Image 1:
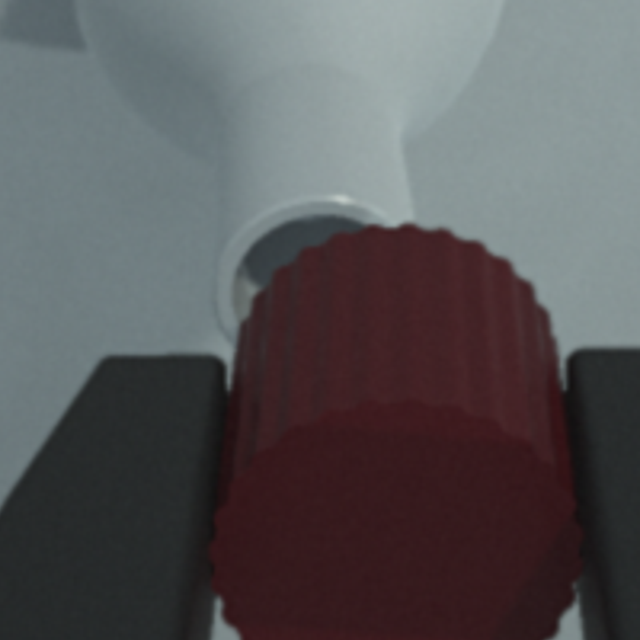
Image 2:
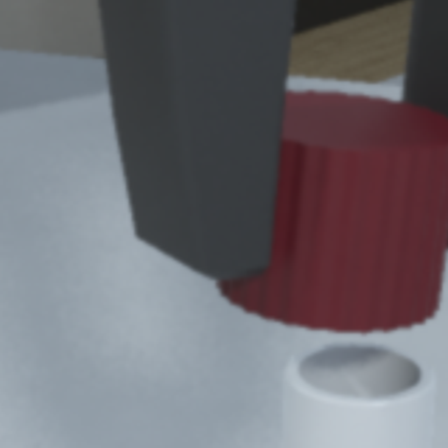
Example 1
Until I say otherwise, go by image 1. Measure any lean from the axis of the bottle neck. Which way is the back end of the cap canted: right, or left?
It's canted left.
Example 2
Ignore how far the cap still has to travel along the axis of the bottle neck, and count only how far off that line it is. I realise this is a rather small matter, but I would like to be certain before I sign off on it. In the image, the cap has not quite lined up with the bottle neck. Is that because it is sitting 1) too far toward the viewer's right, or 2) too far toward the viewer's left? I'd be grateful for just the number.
1
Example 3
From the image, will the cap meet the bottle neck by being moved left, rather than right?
Yes
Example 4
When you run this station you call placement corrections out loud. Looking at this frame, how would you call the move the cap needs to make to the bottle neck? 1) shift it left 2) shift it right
1
